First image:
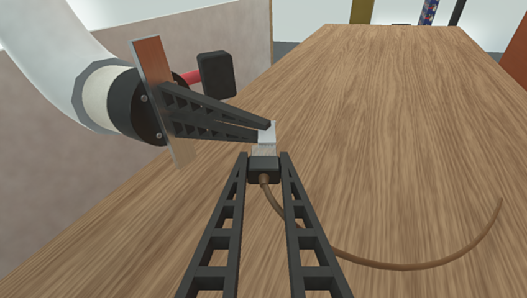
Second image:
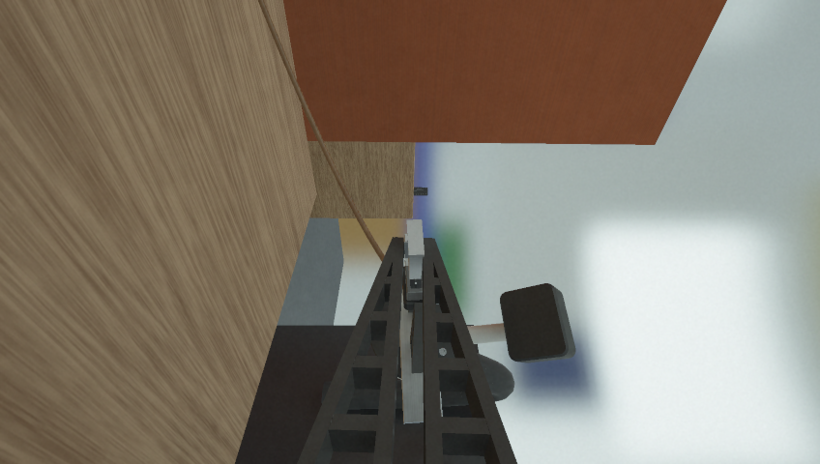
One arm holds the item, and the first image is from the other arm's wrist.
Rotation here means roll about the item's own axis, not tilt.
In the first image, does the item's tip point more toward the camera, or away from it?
toward

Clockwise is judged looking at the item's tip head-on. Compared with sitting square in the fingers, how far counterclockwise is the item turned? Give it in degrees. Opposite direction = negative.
-5

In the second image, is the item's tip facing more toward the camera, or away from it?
away

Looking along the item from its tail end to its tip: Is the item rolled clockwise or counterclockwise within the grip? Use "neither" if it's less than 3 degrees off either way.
counterclockwise
